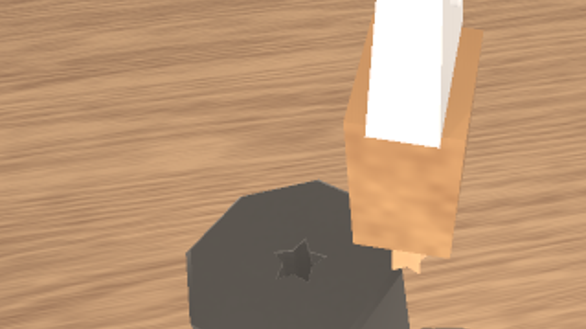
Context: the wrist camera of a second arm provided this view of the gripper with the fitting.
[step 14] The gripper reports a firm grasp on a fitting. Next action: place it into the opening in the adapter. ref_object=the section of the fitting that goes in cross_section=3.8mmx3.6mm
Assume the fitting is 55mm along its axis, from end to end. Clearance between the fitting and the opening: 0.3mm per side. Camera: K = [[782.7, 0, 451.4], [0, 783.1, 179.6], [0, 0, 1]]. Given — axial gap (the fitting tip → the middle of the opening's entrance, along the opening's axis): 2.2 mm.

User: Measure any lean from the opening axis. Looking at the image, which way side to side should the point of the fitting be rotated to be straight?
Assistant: Right
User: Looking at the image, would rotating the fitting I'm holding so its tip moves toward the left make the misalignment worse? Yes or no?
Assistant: Yes
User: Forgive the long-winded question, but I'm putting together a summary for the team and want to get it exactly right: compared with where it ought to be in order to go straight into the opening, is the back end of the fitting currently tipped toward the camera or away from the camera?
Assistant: Toward
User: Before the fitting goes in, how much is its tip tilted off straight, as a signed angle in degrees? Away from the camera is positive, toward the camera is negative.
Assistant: +10°
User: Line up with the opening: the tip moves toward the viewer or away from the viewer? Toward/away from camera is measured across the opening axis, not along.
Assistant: away
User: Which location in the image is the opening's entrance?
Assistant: [298, 261]
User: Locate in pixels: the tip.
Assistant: [409, 256]
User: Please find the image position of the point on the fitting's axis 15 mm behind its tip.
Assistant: [413, 158]
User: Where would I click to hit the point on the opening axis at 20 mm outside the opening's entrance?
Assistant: [249, 97]
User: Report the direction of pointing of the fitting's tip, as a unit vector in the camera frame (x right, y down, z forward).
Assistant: [-0.07, 0.55, 0.84]
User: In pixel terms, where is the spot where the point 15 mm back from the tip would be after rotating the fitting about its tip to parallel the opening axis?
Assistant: [394, 134]
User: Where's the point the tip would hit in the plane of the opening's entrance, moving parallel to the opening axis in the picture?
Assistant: [410, 270]
